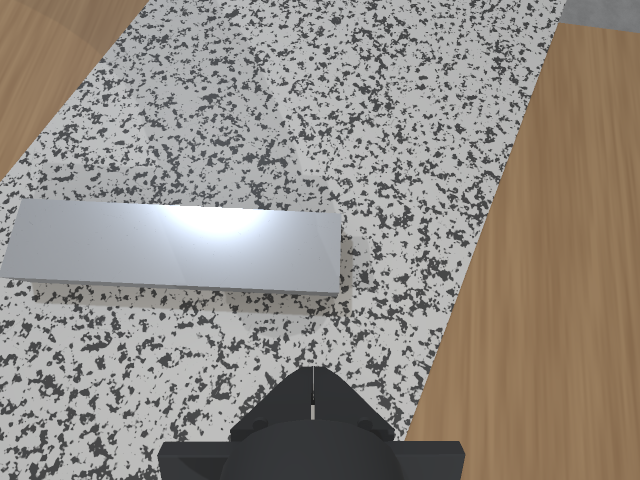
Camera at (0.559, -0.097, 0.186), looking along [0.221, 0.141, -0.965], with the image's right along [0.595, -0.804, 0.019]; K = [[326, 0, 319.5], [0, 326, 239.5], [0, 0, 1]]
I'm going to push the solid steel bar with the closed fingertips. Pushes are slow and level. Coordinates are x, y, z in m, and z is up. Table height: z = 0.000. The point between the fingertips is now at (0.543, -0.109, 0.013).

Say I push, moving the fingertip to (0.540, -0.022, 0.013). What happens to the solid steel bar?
It slides along with almost no turn.

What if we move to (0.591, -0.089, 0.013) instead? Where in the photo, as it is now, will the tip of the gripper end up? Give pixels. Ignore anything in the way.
(337, 268)

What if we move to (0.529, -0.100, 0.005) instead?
(281, 380)

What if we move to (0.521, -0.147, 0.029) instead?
(353, 477)
